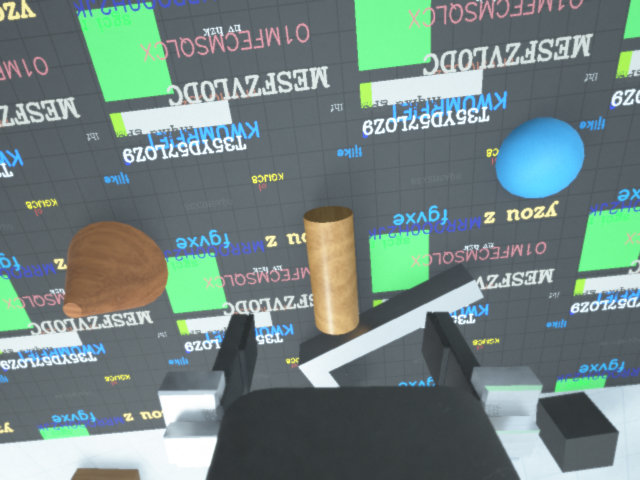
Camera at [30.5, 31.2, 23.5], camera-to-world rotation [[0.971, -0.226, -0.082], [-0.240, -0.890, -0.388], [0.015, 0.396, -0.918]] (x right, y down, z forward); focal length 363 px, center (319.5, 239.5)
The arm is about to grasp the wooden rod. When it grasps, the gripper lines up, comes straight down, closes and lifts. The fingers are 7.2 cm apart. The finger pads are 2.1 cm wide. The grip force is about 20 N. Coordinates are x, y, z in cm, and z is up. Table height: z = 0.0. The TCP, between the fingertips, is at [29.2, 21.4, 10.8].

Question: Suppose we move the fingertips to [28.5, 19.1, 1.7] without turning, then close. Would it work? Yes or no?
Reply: Yes

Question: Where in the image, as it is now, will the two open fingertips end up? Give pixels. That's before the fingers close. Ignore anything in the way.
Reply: [276, 278] and [381, 276]

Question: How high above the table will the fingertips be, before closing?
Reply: 1.7 cm

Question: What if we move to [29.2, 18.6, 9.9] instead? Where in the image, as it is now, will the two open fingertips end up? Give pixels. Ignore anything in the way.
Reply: [276, 368] and [426, 366]

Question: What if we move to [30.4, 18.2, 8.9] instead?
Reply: [305, 354] and [446, 352]

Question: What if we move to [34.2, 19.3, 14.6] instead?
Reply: [397, 423] and [605, 419]

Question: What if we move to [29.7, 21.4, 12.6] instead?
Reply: [261, 361] and [449, 358]

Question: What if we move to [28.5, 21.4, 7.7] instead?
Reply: [252, 297] and [393, 296]

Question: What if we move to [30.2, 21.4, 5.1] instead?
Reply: [287, 266] and [413, 265]

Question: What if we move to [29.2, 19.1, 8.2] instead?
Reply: [277, 336] and [415, 335]

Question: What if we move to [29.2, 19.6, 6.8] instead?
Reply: [277, 314] and [408, 313]
